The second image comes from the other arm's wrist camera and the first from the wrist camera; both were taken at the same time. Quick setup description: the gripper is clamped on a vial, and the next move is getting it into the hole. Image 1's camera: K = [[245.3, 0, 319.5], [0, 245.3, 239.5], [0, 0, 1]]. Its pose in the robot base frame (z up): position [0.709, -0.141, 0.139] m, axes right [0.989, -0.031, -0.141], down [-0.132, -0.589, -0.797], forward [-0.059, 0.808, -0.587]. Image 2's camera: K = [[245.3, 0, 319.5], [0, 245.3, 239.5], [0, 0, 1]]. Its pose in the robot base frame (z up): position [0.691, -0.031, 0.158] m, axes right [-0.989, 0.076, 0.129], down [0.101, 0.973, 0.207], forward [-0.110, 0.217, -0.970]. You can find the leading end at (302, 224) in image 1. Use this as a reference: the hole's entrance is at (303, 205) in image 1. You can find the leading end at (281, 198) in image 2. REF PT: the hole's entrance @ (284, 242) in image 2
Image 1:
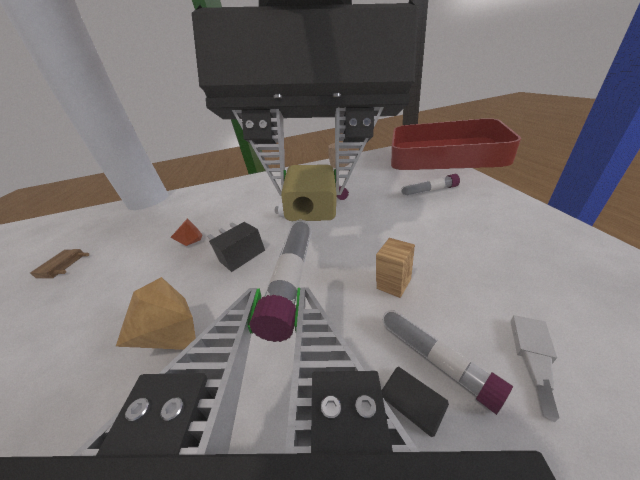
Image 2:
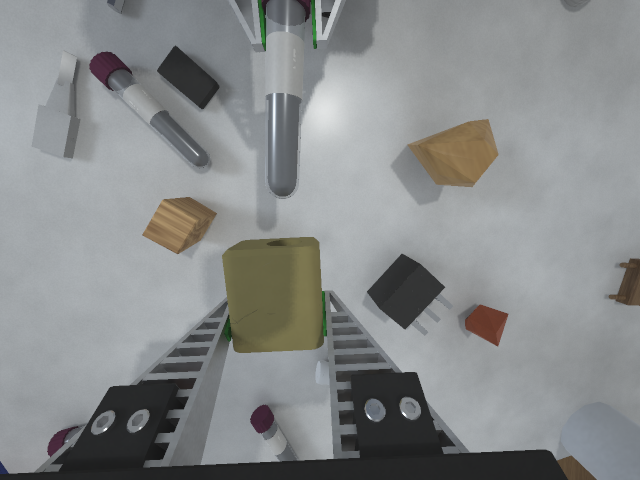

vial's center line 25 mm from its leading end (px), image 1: (293, 253)
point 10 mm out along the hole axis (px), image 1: (302, 215)
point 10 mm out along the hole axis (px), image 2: (282, 214)
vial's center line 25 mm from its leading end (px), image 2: (283, 122)
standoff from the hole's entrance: 15.4 mm
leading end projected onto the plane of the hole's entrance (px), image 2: (285, 241)
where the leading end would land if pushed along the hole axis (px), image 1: (303, 210)
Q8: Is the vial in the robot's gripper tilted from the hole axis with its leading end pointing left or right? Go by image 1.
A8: right
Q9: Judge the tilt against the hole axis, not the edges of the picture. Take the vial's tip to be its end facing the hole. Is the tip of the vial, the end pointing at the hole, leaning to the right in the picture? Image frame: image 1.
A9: Yes
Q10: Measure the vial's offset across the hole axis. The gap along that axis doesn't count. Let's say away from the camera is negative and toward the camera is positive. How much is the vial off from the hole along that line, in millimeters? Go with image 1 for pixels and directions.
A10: -2.9 mm
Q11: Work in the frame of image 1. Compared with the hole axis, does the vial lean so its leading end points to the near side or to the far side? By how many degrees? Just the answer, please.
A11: 2 degrees to the far side
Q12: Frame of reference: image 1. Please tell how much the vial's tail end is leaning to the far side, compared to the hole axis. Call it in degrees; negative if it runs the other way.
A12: -2
